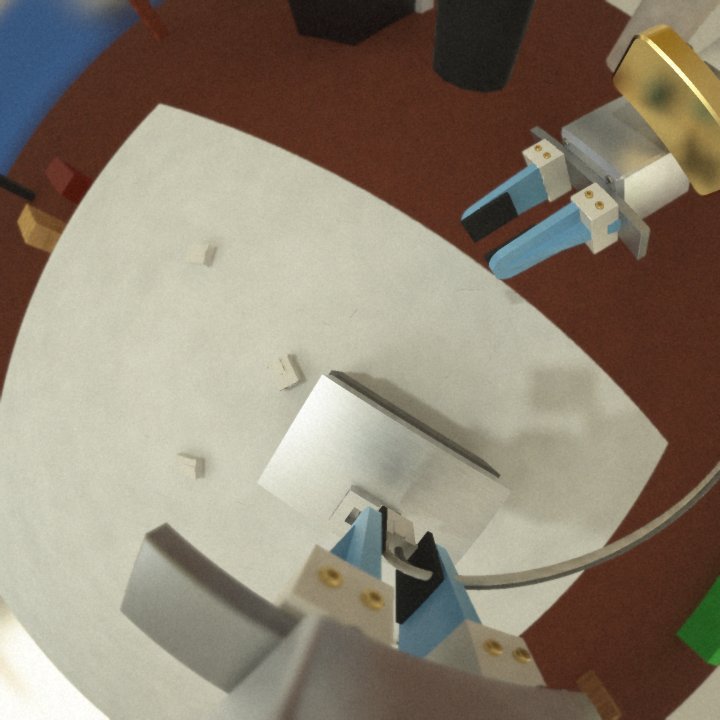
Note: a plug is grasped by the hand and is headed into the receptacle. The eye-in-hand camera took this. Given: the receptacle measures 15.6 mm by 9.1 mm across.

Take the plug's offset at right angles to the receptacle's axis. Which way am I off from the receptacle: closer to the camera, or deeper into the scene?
Closer to the camera.
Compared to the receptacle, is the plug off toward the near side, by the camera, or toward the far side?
Toward the near side, 11 mm.
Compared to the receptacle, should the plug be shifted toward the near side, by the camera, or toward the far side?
Toward the far side, 11 mm.
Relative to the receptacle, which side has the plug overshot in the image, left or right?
Right
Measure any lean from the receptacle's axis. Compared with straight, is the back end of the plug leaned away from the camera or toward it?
Away from the camera
